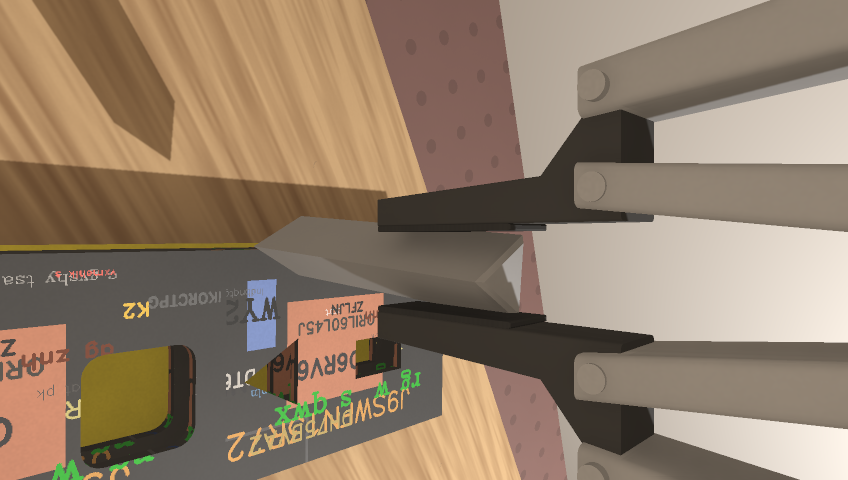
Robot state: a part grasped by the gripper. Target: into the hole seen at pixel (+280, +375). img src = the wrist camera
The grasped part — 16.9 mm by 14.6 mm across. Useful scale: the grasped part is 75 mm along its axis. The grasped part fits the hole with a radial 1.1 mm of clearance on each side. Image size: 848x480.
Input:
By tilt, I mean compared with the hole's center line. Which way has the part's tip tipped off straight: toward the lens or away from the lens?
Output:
Toward the lens, by 1.9°.
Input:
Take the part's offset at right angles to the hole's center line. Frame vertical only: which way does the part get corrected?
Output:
Toward the bottom
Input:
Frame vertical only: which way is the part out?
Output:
Toward the top
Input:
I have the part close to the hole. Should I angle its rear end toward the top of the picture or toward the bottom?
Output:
Top
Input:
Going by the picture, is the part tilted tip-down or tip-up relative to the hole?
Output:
tip-up
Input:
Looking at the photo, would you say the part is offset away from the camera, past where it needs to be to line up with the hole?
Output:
No
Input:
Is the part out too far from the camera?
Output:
No
